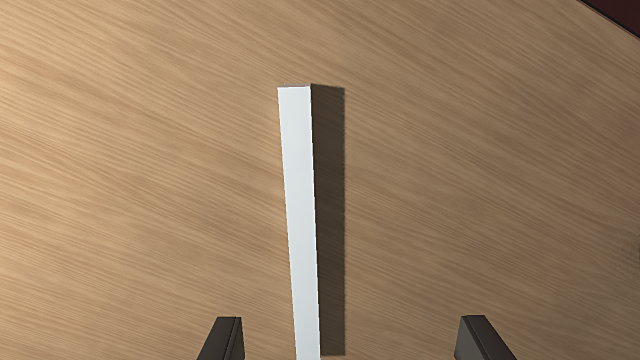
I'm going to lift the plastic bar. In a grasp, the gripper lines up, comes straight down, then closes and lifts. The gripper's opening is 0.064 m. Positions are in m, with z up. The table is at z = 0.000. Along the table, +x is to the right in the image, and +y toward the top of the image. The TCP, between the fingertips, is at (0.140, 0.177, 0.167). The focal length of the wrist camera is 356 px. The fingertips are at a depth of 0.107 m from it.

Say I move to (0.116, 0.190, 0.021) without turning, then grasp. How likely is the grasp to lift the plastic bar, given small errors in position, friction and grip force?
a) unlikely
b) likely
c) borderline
c

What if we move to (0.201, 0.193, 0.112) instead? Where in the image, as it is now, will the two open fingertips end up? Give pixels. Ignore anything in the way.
(408, 207) and (557, 206)
